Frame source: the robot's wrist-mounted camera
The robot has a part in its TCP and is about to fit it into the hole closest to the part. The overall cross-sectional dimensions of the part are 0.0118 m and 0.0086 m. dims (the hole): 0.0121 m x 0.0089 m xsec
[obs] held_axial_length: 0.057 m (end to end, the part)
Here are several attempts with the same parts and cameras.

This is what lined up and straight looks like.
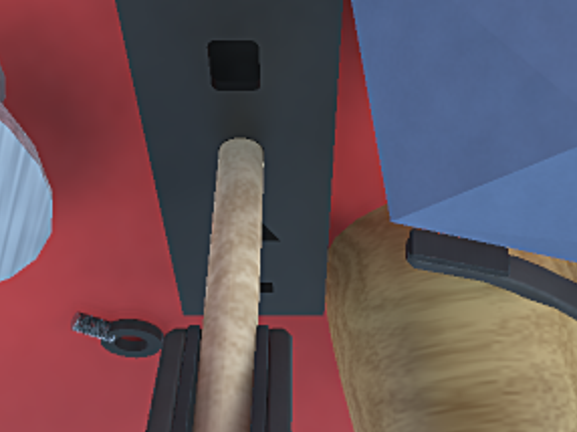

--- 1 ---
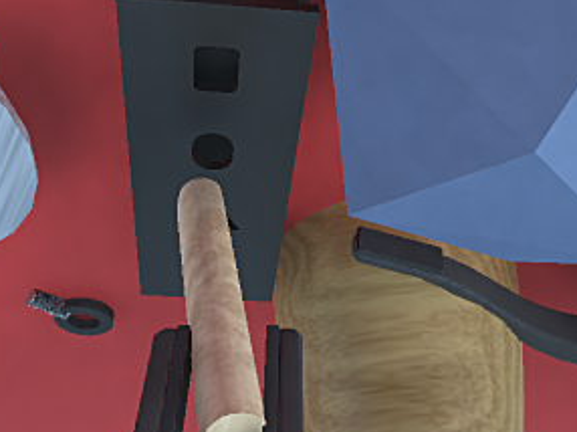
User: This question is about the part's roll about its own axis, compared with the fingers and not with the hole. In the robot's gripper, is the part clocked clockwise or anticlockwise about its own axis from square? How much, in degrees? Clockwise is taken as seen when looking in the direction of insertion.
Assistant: clockwise, 12°
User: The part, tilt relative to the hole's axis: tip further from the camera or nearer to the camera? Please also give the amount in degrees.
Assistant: further, 19°
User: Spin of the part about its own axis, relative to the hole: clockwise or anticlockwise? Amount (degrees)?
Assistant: clockwise, 8°
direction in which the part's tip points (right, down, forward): [-0.19, -0.46, 0.87]

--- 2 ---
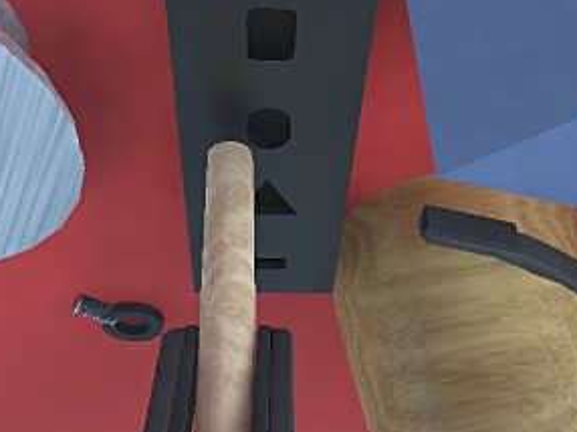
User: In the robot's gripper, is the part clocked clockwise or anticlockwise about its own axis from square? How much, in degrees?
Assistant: anticlockwise, 3°
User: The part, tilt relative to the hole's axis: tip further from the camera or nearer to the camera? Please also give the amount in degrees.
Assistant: further, 1°
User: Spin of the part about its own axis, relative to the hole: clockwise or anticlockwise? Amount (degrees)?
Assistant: anticlockwise, 5°
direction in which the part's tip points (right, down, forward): [-0.05, -0.69, 0.72]

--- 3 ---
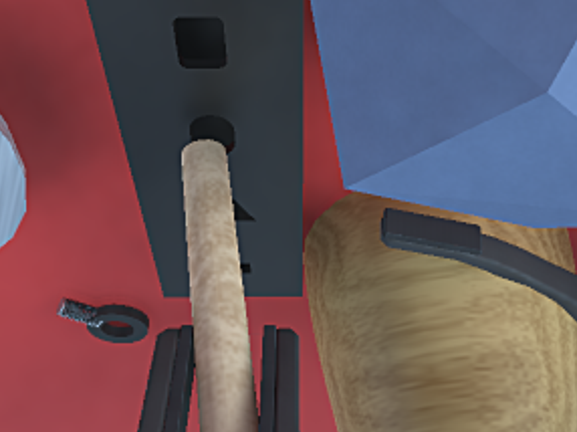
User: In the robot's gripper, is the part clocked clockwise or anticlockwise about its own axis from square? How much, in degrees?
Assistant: 0°
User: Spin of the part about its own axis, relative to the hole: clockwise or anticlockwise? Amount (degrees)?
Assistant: 0°
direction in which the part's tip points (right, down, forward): [-0.16, -0.70, 0.69]

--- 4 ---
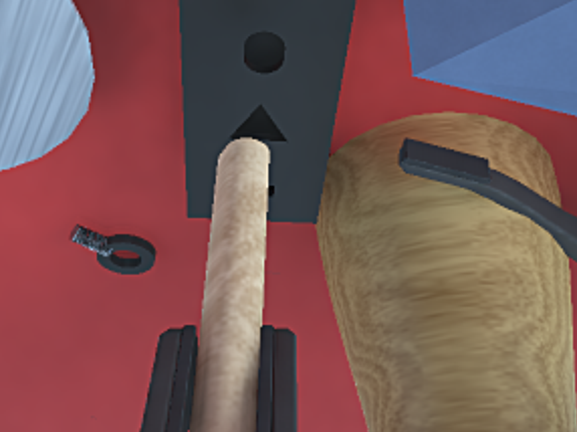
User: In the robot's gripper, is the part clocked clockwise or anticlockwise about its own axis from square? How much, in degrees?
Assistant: clockwise, 29°
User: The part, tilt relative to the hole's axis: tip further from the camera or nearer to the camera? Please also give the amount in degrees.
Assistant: nearer, 1°
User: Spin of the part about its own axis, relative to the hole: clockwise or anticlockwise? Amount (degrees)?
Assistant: clockwise, 24°
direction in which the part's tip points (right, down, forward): [0.01, -0.71, 0.70]

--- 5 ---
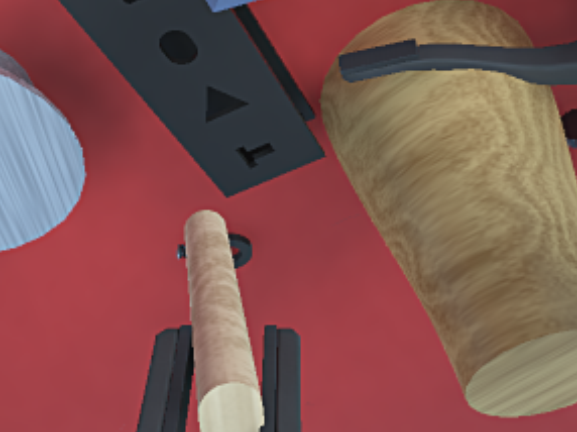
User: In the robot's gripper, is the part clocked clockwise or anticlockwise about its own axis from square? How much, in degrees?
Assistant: anticlockwise, 5°
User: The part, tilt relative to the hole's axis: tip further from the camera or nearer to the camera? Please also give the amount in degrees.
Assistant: further, 26°
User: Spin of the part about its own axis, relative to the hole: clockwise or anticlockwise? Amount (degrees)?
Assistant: clockwise, 24°
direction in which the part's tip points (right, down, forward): [-0.18, -0.26, 0.95]

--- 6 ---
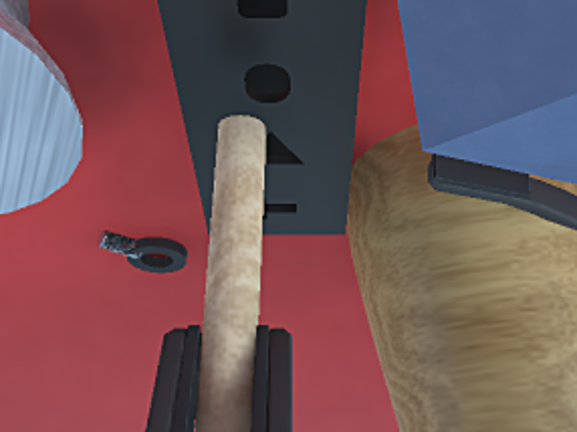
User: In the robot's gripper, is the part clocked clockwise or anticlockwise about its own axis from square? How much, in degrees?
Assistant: 0°
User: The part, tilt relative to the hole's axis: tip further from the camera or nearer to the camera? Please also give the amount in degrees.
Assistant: nearer, 7°
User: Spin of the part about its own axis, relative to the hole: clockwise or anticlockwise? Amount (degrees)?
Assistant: clockwise, 1°
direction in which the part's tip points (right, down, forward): [0.02, -0.86, 0.52]
